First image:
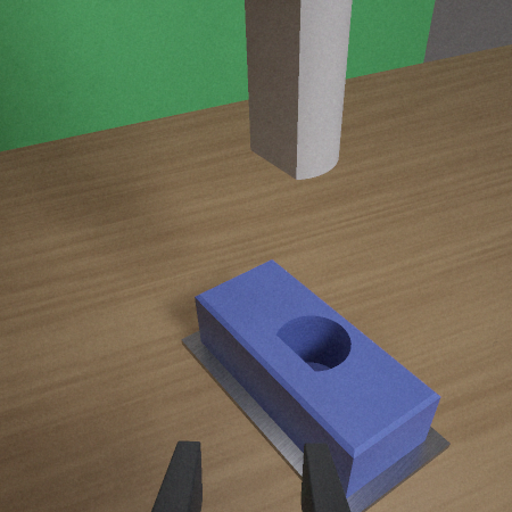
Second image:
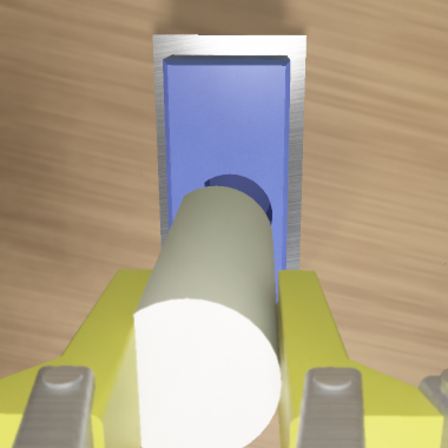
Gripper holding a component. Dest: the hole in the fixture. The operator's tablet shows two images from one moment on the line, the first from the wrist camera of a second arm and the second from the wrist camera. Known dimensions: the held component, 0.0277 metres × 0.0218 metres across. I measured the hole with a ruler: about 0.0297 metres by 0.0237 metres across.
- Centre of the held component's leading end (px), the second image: [217, 240]
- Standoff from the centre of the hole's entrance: 72 mm
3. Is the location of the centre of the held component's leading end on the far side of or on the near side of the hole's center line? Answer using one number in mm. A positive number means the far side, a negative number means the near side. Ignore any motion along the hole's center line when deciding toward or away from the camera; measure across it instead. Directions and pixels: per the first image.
10
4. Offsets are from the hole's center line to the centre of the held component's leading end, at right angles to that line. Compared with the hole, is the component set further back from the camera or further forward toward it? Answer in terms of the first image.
Further back
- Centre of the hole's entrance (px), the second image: [230, 215]
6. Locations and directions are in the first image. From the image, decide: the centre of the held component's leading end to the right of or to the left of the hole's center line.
Left
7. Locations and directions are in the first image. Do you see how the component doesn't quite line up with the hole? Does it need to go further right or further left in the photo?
It needs to go further right.
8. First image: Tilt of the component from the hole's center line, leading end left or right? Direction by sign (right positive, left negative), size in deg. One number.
0.3
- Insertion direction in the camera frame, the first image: [0.03, 0.69, 0.73]
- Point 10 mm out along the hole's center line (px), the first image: [314, 324]
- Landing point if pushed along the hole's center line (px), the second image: [227, 176]
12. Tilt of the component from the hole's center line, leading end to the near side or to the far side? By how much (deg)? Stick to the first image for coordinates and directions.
Far side, 0.3°
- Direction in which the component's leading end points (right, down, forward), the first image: [0.04, 0.68, 0.73]
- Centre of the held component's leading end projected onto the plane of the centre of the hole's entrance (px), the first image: [288, 323]
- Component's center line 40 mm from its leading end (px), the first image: [296, 8]
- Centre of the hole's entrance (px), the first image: [312, 342]
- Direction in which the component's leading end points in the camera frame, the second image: [0.01, -0.33, 0.94]
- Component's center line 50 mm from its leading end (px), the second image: [200, 326]
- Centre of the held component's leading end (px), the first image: [293, 155]
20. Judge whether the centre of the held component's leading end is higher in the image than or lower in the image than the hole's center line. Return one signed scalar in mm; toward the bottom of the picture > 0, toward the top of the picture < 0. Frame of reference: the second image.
-14
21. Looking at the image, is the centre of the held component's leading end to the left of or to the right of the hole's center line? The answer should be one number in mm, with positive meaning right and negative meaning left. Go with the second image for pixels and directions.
-1
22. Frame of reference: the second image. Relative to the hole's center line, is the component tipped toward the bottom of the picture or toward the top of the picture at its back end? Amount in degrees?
0.0°
